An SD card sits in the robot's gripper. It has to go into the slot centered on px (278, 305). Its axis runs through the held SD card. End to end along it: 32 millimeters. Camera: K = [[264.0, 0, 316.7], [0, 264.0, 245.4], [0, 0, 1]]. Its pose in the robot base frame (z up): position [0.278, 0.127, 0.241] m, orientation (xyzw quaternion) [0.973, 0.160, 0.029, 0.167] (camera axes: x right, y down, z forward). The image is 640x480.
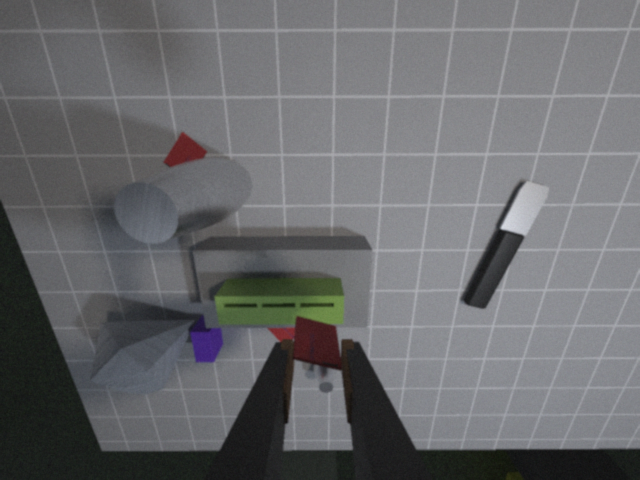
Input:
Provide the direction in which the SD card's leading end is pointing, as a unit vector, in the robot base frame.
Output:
[-0.03, 0.00, -1.00]
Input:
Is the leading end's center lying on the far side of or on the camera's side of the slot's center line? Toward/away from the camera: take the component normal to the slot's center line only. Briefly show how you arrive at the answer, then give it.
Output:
Leading end at (316, 322), slot at (278, 305)
Gap along the axis ≈ 43.0 mm
Pushed straight in, it lands at (316, 286)
Its miss has a component of 23.3 px towards the camera
Scale that way ≈ 1.18 px/mm
Offset = 23.3 / 1.18 = 19.7 mm
So: Camera's side
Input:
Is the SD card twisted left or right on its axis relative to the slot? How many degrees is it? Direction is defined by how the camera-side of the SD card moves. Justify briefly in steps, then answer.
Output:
Across its leading end, its midline runs from (296, 316) to (335, 327)
Matched to the slot, that would run from (295, 322) to (336, 321)
So it's rolled about 18° right
So: Right, 18°
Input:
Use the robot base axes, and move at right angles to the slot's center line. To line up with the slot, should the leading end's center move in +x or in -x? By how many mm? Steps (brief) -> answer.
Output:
Move right ≈ -25.7 mm, along [0.98, 0.18, 0.00]
Move away from the camera ≈ 19.7 mm, along [0.18, -0.98, 0.00]
x: -25.7 × 0.98 + 19.7 × 0.18 = -21.6 mm
So: -x, 21.6 mm
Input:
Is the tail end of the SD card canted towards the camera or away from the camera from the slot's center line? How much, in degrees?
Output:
0°
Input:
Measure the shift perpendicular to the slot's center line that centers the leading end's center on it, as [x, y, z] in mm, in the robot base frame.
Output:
[-21.7, -24.1, 0.0]
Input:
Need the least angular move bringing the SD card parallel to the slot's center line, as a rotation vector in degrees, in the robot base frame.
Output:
[0, -1, 0]
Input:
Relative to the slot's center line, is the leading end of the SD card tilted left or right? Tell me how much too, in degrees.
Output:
Left, 1°
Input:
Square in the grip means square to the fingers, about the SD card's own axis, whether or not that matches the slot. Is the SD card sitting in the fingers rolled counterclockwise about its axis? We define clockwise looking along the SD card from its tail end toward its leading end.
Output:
No
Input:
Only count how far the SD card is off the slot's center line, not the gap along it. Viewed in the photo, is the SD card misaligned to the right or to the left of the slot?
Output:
Right
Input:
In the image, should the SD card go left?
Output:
Yes
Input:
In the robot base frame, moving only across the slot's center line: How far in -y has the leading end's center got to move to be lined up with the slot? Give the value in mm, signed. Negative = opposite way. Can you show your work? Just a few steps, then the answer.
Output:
Move right ≈ -25.7 mm, along [0.98, 0.18, 0.00]
Move away from the camera ≈ 19.7 mm, along [0.18, -0.98, 0.00]
y: -25.7 × 0.18 + 19.7 × -0.98 = -23.9 mm
So: 23.9
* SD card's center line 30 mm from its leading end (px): (317, 360)
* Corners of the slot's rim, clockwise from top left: (261, 303), (295, 303), (295, 307), (261, 307)
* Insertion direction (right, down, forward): [0.00, -0.33, 0.94]
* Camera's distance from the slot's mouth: 20.6 cm
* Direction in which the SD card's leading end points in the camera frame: [-0.03, -0.34, 0.94]
